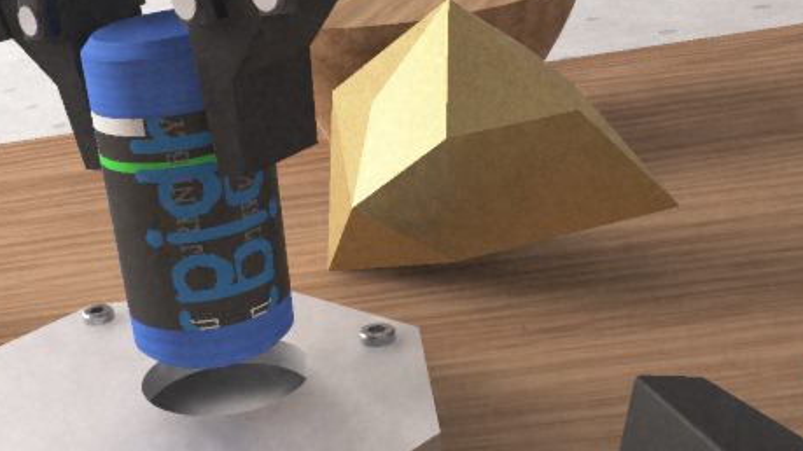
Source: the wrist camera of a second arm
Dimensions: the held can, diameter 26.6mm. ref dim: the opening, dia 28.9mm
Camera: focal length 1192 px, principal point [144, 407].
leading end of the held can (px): [215, 337]
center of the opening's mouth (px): [225, 374]
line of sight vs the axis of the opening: 63.6 deg
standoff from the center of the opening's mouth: 7.3 mm
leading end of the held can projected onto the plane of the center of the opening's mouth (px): [221, 376]
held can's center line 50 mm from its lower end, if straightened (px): [168, 31]

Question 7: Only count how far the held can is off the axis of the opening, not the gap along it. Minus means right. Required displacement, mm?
-0.8 mm

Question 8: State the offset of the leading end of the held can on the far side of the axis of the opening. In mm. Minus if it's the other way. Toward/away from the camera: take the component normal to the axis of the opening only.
-0.6
